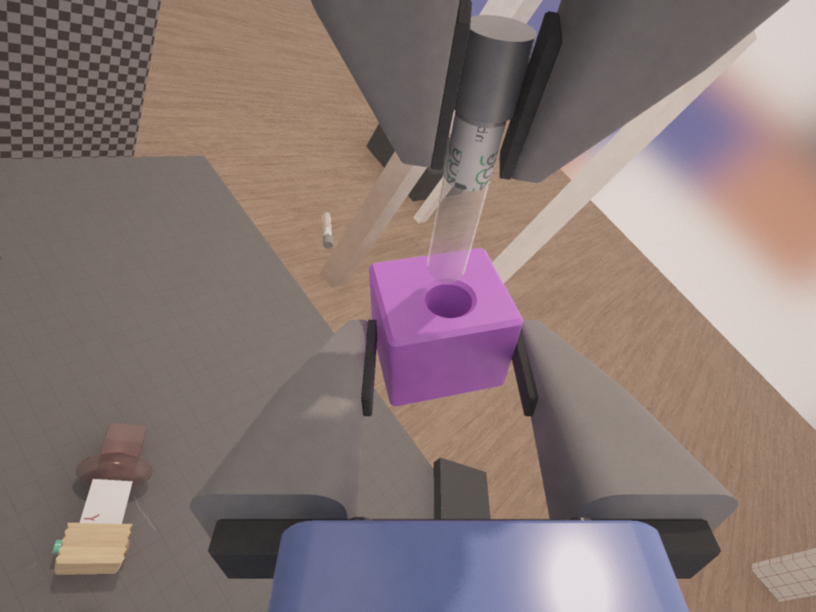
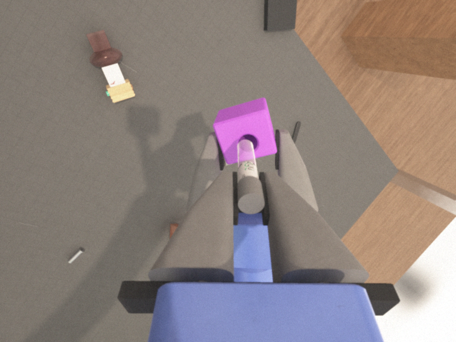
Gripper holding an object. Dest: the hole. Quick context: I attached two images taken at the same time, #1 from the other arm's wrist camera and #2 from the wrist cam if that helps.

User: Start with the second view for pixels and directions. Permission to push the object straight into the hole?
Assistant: Not yet. Swing the object's tail end 5° to the left, pivoting on its tip. Move the object 1.6 mm to the right and 2.0 mm away from the viewer. Then push it straight in.
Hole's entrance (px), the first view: (449, 297)
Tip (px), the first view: (445, 269)
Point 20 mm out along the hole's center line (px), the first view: (456, 233)
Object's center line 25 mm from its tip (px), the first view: (466, 180)
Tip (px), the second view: (245, 145)
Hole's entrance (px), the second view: (247, 143)
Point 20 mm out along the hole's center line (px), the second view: (246, 159)
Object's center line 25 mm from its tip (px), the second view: (247, 168)
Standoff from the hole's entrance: 7.3 mm
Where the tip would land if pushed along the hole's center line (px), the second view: (245, 140)
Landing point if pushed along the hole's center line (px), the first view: (442, 291)
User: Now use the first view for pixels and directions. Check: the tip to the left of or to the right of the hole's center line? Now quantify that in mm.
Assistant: 1.7 mm left
